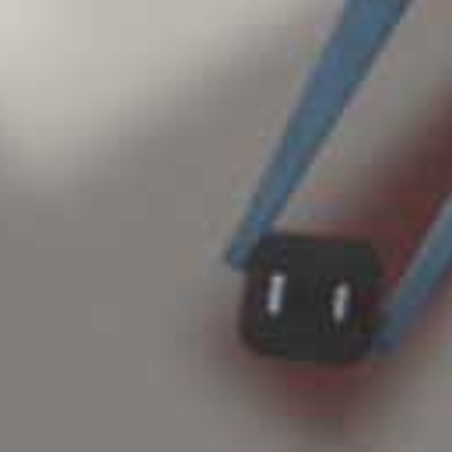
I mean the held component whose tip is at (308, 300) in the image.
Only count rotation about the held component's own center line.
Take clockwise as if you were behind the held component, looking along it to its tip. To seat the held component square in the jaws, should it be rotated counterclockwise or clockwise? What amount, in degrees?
24 deg counterclockwise

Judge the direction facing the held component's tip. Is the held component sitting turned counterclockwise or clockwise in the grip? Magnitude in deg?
24 deg counterclockwise

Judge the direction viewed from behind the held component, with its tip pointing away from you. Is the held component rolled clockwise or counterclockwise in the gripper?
Clockwise
